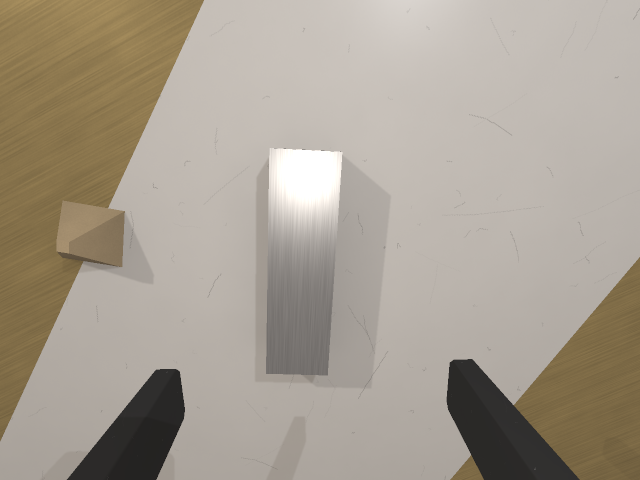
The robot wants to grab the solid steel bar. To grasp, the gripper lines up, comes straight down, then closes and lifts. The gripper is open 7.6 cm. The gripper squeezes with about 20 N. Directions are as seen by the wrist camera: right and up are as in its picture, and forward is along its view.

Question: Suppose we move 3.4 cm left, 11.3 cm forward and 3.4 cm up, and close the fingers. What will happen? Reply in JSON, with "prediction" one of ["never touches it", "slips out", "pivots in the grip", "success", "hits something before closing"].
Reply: {"prediction": "hits something before closing"}
